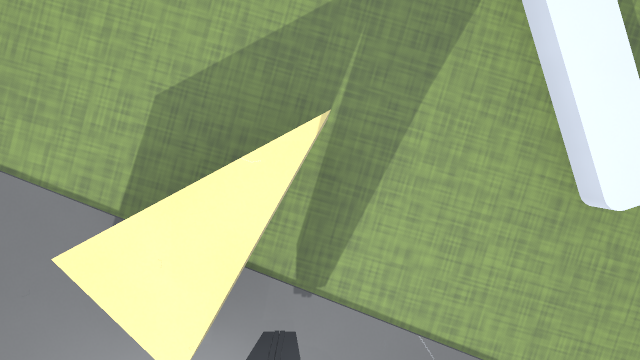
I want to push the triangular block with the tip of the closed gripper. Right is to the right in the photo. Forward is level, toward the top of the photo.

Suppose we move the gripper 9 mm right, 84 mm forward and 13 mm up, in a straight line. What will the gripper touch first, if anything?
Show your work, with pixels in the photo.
Path of the gripper's tip: [279, 352] to [306, 87]
Height above the table: 15 mm to 28 mm
After 37 mm, a finger hits the triangular block at [265, 225].
Answer: The triangular block
